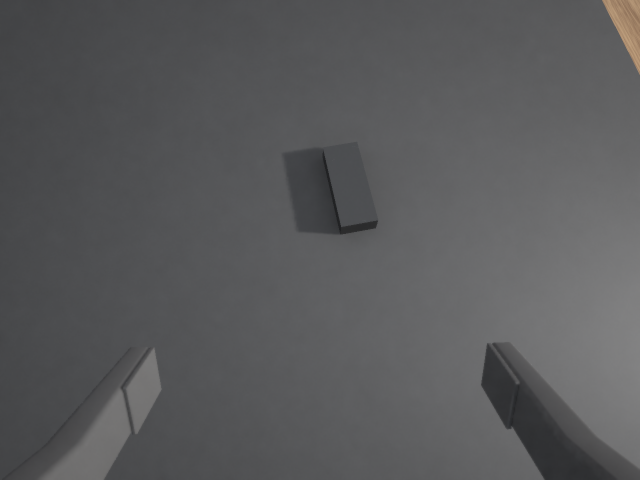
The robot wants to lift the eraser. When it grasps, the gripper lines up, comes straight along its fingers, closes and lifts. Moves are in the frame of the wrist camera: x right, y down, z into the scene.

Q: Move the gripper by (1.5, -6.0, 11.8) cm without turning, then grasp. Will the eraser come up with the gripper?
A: Yes.
